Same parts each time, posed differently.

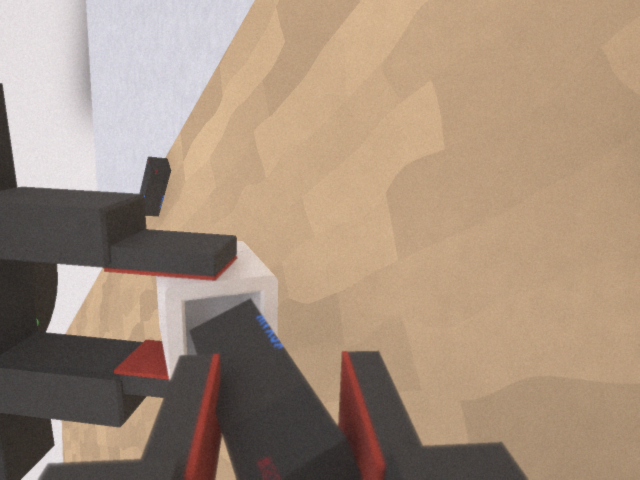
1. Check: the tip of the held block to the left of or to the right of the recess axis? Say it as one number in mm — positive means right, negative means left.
+1
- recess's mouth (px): (225, 331)
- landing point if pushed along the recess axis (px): (225, 322)

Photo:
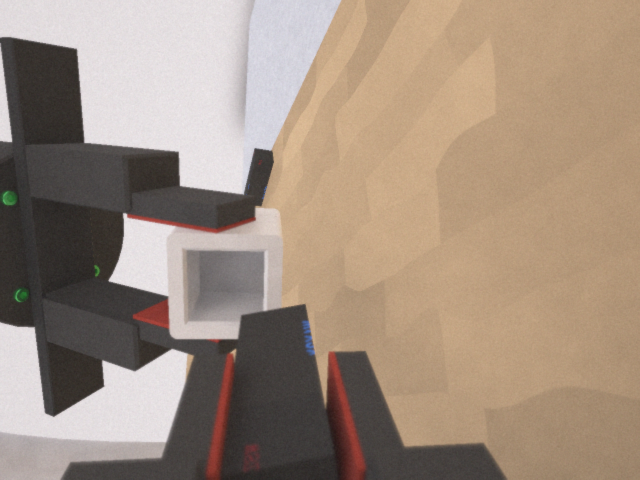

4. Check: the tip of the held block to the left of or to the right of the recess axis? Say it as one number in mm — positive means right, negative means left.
+16
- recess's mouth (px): (225, 288)
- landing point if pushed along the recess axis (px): (278, 322)

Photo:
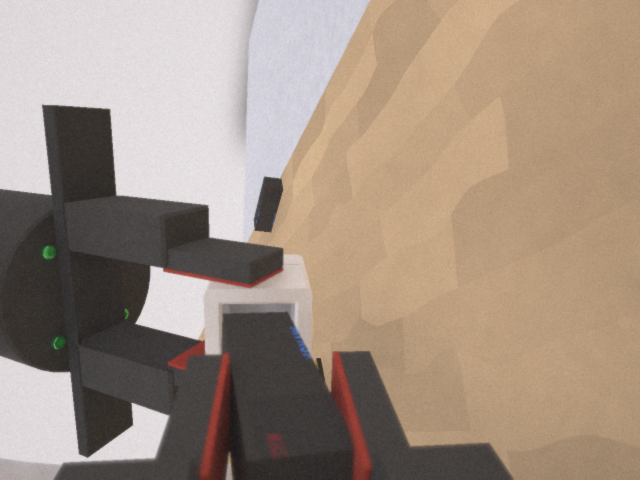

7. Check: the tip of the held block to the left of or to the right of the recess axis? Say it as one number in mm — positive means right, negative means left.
-1
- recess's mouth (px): (258, 338)
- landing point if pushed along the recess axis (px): (255, 323)

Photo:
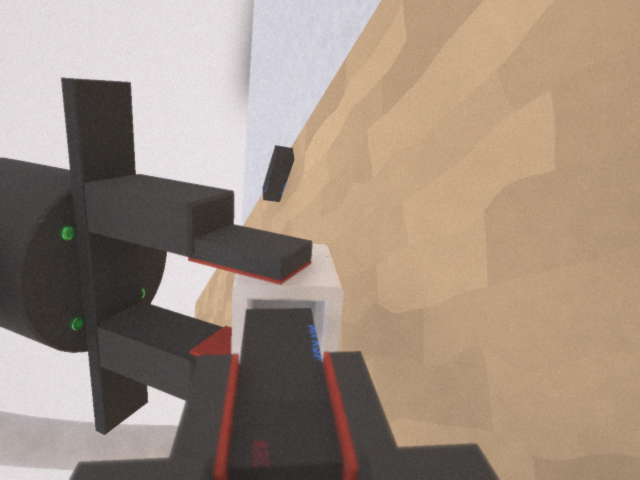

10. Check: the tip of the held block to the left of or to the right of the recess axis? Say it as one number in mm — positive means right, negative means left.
-2
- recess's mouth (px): (286, 334)
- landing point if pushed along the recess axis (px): (278, 322)

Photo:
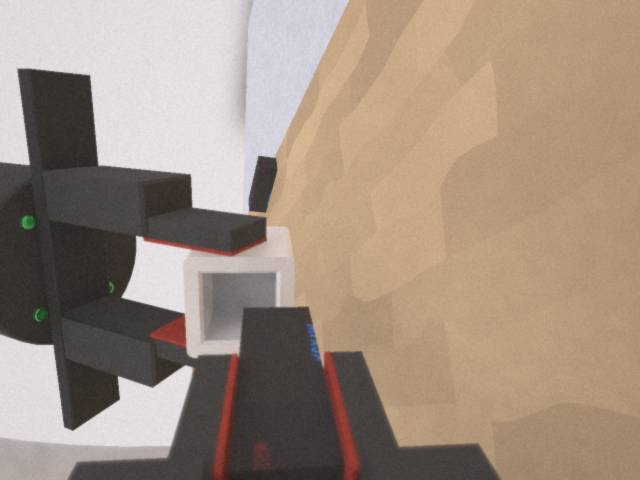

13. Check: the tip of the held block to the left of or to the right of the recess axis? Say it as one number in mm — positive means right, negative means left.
+10
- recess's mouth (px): (240, 308)
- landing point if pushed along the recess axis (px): (275, 316)

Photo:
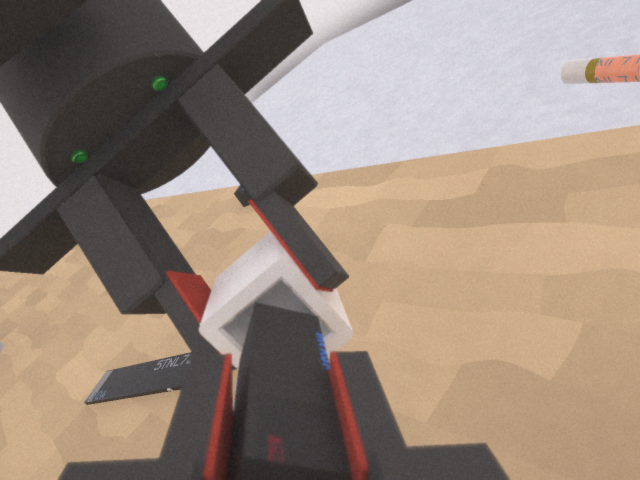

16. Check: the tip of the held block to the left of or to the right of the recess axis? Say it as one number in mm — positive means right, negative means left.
0
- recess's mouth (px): (277, 331)
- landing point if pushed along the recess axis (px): (278, 332)

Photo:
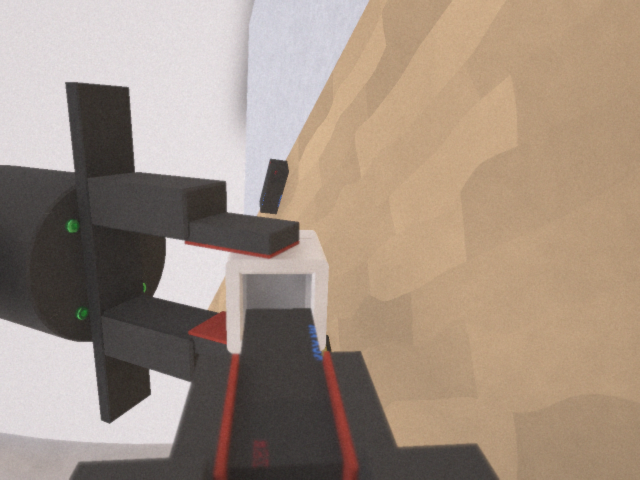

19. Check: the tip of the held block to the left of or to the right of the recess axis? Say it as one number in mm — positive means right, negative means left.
0
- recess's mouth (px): (277, 307)
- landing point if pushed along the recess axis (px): (277, 307)
